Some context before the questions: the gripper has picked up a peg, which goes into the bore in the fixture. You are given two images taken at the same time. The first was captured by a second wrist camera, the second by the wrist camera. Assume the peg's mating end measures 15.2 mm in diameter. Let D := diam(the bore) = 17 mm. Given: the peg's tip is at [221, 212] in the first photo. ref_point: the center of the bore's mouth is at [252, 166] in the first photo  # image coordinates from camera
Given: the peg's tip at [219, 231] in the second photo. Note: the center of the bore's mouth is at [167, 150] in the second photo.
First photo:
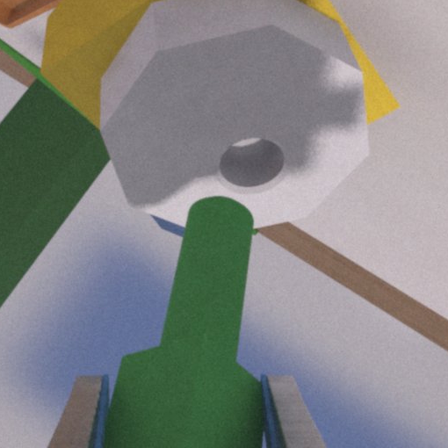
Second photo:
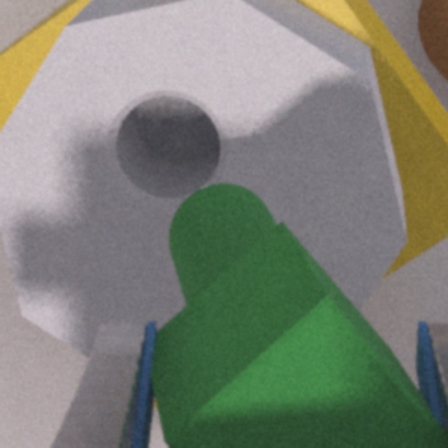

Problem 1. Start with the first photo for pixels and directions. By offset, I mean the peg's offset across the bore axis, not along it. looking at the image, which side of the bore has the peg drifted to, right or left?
left

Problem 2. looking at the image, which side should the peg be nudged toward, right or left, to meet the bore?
right

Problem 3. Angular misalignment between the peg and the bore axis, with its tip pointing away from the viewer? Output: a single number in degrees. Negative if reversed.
-1

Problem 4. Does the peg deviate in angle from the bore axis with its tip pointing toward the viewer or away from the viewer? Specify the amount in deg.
Toward, 1 degree

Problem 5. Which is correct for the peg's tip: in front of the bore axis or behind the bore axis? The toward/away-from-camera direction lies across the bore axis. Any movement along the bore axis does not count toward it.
In front

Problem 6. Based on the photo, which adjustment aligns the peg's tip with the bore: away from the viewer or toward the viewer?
Away

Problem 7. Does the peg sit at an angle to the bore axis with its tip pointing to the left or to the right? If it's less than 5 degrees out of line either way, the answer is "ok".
Right

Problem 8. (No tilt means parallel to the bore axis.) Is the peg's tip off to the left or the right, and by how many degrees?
The right, 15°
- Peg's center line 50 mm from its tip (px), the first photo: [185, 422]
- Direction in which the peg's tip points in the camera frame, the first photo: [0.18, -0.66, 0.73]
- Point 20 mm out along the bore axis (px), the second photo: [146, 195]
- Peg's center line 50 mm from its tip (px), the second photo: [286, 384]
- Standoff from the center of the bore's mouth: 20.3 mm
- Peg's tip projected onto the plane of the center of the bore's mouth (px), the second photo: [233, 181]
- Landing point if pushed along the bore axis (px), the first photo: [212, 154]

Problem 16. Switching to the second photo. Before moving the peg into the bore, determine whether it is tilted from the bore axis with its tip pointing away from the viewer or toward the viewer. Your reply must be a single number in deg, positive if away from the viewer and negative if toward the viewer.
+9

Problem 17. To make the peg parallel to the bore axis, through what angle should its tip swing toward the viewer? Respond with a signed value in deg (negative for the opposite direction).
+9
